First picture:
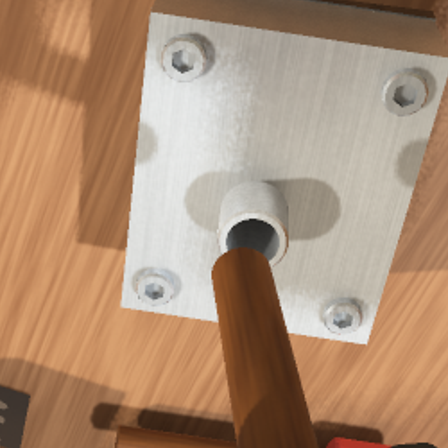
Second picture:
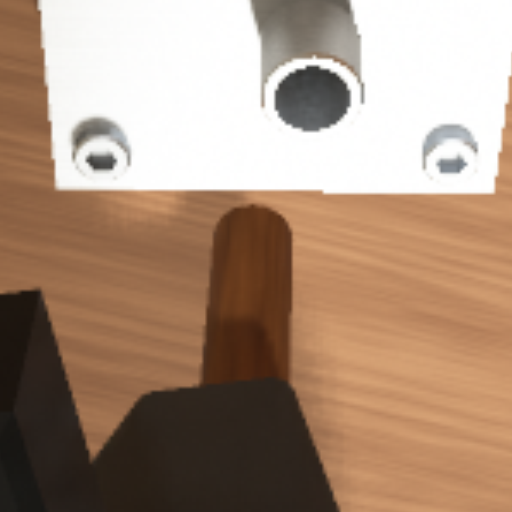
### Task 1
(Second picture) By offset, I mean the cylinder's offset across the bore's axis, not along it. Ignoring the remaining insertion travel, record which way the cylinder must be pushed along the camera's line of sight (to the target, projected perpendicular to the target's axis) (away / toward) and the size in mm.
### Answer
Toward, 1.8 mm
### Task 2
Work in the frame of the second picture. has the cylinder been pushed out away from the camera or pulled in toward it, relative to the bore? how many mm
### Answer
pushed out away from the camera, 1.8 mm
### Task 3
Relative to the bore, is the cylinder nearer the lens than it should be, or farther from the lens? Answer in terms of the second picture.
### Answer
Farther
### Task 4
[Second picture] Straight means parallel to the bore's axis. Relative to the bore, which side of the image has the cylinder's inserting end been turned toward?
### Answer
Right
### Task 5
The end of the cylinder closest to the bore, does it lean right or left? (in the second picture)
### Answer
It leans right.
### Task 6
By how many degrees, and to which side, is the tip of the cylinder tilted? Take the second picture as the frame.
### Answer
2° to the right
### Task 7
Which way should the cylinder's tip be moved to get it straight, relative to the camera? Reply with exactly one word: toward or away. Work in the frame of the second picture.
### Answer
toward
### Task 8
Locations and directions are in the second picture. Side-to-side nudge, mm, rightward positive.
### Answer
6.1 mm
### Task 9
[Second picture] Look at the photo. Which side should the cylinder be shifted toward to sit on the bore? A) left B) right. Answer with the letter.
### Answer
B
